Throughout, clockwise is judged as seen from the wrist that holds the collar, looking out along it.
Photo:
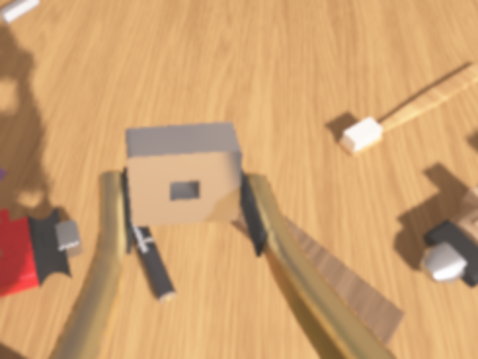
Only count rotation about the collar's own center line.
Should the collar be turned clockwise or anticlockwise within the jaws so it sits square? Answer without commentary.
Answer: clockwise

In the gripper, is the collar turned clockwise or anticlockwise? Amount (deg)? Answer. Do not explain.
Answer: anticlockwise, 6°
